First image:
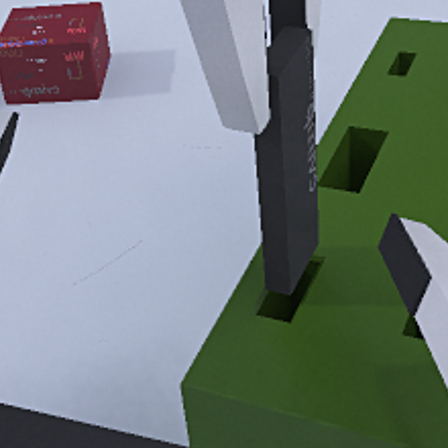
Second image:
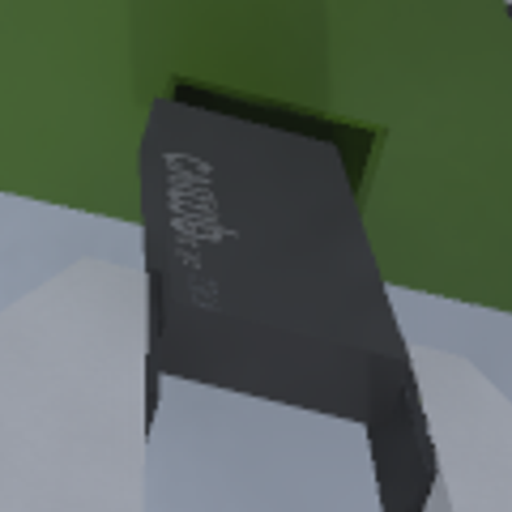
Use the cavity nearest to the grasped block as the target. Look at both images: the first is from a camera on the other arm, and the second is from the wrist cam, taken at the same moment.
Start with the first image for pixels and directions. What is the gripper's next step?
Move the grasped block 1.1 mm left and 2.7 mm closer to the camera. Then guide it straight in.
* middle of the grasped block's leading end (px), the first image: (293, 265)
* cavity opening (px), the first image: (288, 284)
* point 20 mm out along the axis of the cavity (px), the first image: (284, 205)
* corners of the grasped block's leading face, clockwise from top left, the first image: (295, 237), (319, 242), (290, 295), (265, 289)
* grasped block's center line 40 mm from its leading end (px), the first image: (284, 95)
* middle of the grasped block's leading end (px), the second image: (237, 148)
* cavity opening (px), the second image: (267, 146)
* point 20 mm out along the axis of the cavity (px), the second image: (281, 221)
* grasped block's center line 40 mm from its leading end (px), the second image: (270, 316)
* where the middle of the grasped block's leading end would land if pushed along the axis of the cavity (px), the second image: (235, 139)
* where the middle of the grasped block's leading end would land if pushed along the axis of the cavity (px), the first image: (293, 275)
